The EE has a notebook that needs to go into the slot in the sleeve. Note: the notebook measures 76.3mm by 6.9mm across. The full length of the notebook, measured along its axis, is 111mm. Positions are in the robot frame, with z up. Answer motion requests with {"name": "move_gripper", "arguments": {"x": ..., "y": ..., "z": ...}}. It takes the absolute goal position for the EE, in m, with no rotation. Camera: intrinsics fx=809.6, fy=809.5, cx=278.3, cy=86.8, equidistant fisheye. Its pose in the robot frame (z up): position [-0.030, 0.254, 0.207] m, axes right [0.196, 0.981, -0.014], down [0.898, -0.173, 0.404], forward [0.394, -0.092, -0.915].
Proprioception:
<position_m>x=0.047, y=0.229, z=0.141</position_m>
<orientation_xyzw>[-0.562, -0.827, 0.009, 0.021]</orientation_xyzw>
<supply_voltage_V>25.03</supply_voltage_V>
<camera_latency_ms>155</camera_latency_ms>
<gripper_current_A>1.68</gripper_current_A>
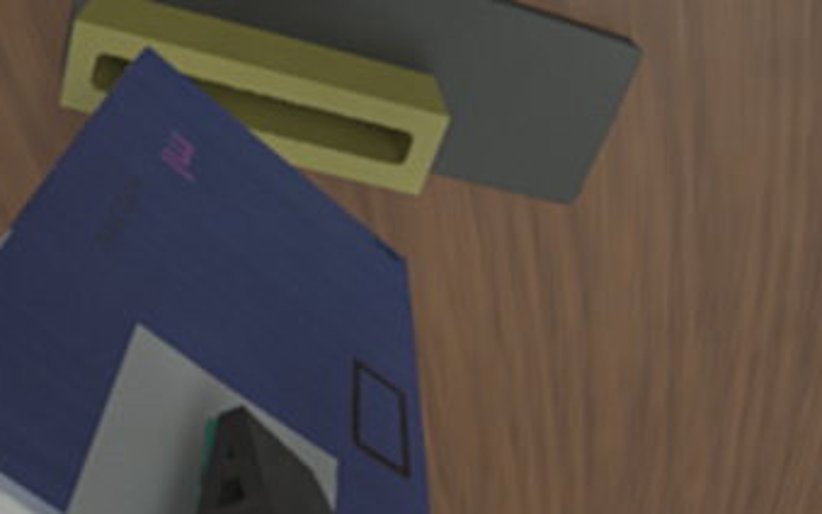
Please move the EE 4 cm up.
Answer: {"name": "move_gripper", "arguments": {"x": 0.047, "y": 0.229, "z": 0.181}}

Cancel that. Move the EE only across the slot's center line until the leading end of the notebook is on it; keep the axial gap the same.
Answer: {"name": "move_gripper", "arguments": {"x": 0.042, "y": 0.224, "z": 0.141}}
